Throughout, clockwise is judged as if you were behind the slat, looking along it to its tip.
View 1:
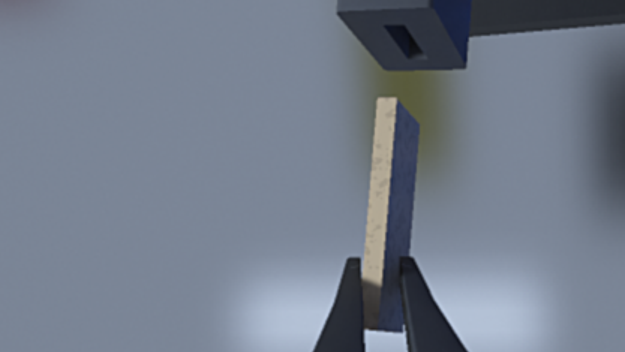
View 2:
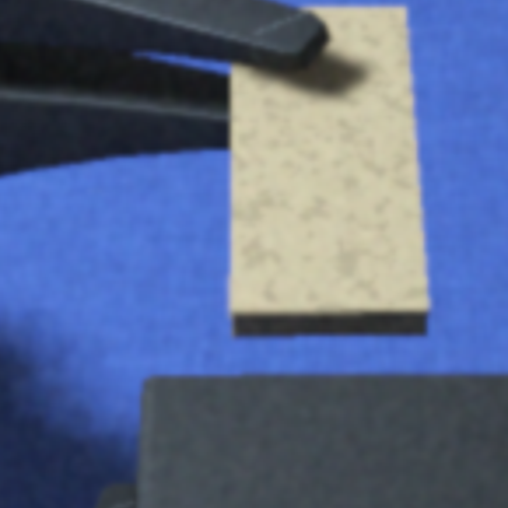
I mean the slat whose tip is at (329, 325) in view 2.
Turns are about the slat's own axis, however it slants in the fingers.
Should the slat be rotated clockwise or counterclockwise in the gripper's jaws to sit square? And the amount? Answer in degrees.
clockwise, 19 deg
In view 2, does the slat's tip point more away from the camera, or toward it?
toward
